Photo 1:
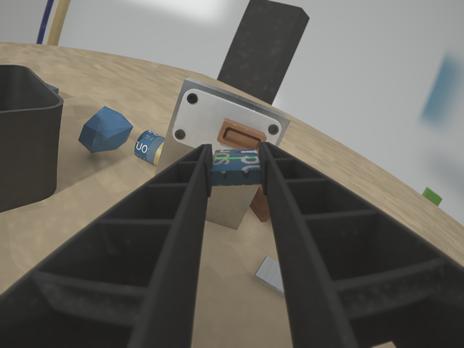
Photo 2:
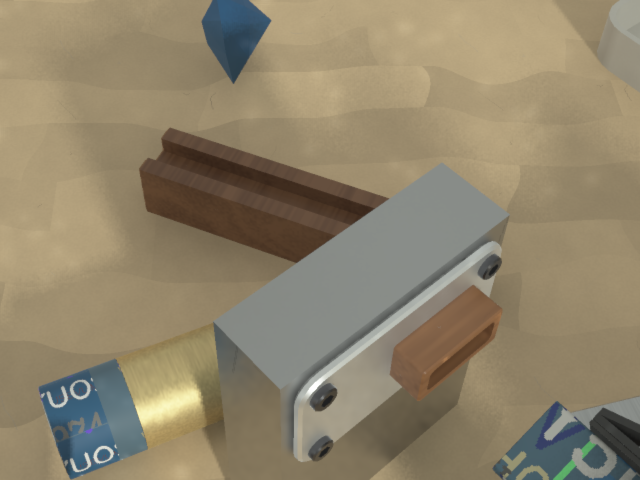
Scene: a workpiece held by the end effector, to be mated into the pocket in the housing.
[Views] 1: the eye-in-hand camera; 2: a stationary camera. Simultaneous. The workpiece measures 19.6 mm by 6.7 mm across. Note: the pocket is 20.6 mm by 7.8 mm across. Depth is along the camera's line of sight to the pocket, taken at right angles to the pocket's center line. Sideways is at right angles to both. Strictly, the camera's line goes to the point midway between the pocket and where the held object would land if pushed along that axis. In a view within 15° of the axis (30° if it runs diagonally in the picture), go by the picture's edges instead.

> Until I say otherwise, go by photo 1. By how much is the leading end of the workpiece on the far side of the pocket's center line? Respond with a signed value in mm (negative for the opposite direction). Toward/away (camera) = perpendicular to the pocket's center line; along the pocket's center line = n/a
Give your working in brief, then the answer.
Photo 1: leading end at (236, 155), pocket at (241, 139)
Photo 2: leading end at (525, 436), pocket at (461, 355)
Let g be the gap along the axis, d the offset away from photo 1's camera, and s the offset to the right in photo 1
s ≈ -3.8 mm
In photo 1 it looks 7.4 mm out along the axis: 0.29 g + 0.95 d + 0.04 s = 7.4
In photo 2 it looks 20.9 mm out along the axis: 0.96 g + 0.28 d + 0.01 s = 20.9
Solving: g = 21.4 mm, d = 1.4 mm
Final answer: +1.4

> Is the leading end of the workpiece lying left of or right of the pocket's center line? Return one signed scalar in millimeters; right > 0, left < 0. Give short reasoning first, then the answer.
Leading end at (236, 155), pocket at (241, 139)
Gap along the axis ≈ 21.4 mm
Pushed straight in, it lands at (235, 142)
Its miss has a component of 6.9 px left
Scale that way ≈ 1.82 px/mm
Offset = 6.9 / 1.82 = 3.8 mm
Final answer: -3.8

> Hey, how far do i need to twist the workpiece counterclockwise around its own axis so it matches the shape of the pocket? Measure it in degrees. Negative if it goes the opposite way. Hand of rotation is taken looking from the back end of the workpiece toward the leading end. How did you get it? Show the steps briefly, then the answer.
Across its leading end, its midline runs from (215, 156) to (257, 155)
Matched to the pocket, that would run from (216, 148) to (255, 163)
So it's rolled about 24° counterclockwise
Final answer: -24

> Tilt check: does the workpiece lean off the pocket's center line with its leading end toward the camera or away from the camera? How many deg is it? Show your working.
If it were straight, the workpiece would be seen about 21° from end-on
It's seen about 22° from end-on
Its back end leans 22 - 21 = 1° away from the camera, so its leading end points toward the camera
Final answer: 1° toward
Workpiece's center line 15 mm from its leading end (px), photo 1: (236, 169)
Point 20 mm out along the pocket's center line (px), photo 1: (243, 151)
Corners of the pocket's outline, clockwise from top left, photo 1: (226, 126), (261, 139), (256, 151), (221, 138)
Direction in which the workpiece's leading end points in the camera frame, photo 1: [0.01, -0.44, 0.90]
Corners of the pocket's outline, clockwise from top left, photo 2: (430, 373), (495, 319), (490, 338), (426, 392)
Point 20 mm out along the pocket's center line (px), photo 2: (531, 417)
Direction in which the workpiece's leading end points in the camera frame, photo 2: [-0.66, -0.61, 0.44]
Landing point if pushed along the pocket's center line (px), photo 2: (451, 369)
